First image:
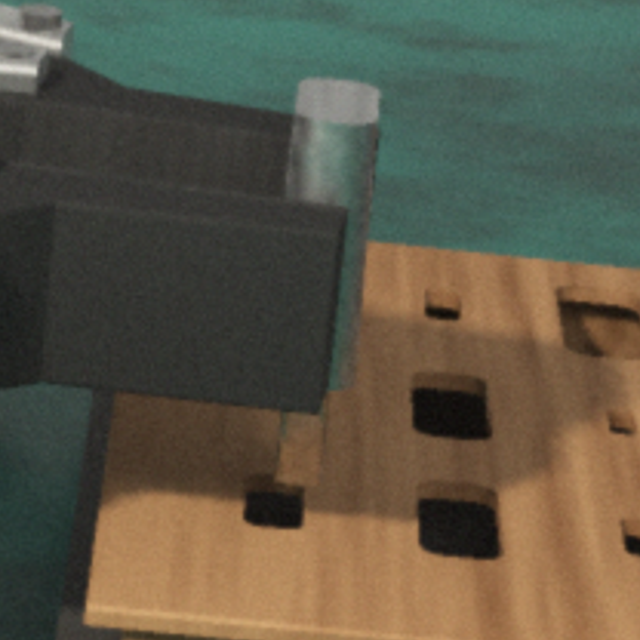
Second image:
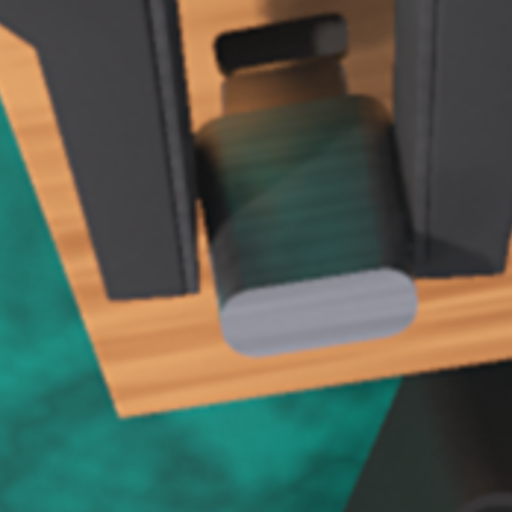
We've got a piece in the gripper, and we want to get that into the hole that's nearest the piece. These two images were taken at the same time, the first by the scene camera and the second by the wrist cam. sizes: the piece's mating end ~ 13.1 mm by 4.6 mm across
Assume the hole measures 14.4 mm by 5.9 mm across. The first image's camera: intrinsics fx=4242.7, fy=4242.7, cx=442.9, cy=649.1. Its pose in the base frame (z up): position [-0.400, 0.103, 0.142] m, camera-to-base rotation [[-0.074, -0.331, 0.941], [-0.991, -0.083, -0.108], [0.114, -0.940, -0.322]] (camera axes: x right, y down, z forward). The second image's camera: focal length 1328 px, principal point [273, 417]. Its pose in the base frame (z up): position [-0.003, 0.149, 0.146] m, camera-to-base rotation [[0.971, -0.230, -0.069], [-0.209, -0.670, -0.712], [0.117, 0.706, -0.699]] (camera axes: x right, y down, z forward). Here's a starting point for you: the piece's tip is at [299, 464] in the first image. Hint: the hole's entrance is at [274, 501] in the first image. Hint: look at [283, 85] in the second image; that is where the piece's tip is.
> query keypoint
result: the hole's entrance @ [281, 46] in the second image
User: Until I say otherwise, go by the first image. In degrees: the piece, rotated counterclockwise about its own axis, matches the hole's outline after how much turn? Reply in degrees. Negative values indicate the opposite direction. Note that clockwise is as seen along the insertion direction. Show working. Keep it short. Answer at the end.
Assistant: Across its leading end, its midline runs from [276, 461] to [321, 466]
Matched to the hole, that would run from [276, 462] to [321, 466]
So it's rolled about 2° clockwise
Answer: +2
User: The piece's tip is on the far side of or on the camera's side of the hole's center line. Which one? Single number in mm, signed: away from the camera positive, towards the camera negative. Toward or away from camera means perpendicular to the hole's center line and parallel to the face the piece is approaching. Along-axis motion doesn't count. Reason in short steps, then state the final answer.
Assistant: The first image: leading end at [299, 464], hole at [274, 501]
The second image: leading end at [283, 85], hole at [281, 46]
Let g be the gap along the axis, d the offset away from the first image's camera, and s the offset to the right in the first image
s ≈ 2.0 mm
In the first image it looks 3.8 mm out along the axis: 0.93 g + 0.36 d = 3.8
In the second image it looks -0.2 mm across the axis (right is positive): 1.0 d + 0.05 s = -0.2
Solving: g = 4.2 mm, d = -0.3 mm
Answer: -0.3
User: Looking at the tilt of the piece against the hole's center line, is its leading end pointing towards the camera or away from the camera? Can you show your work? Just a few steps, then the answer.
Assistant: If it were straight, the piece would be seen about 69° from end-on
It's seen about 71° from end-on
Its tail end leans 71 - 69 = 2° away from the camera, so its leading end points towards the camera
Answer: towards
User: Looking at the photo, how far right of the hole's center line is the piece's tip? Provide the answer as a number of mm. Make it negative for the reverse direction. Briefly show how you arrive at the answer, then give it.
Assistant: Leading end at [299, 464], hole at [274, 501]
Gap along the axis ≈ 4.2 mm
Pushed straight in, it lands at [294, 504]
Its miss has a component of 20.4 px right
Scale that way ≈ 10.21 px/mm
Offset = 20.4 / 10.21 = 2.0 mm
Answer: +2.0
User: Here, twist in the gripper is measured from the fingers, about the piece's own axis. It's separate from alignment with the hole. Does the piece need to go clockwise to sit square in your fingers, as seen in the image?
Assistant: Yes
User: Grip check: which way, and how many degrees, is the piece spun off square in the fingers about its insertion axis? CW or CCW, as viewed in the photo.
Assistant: CCW 5°
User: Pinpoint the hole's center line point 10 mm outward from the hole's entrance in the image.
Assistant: [284, 405]
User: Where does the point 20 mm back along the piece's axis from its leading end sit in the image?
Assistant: [320, 267]
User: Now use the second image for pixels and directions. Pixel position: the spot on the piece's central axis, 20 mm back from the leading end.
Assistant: [300, 199]
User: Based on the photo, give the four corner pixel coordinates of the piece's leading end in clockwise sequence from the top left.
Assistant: [221, 77], [339, 57], [343, 93], [227, 112]
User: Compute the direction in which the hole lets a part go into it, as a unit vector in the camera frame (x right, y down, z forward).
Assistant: [-0.04, -0.72, 0.69]
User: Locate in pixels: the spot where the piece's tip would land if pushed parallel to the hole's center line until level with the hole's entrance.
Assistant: [281, 63]
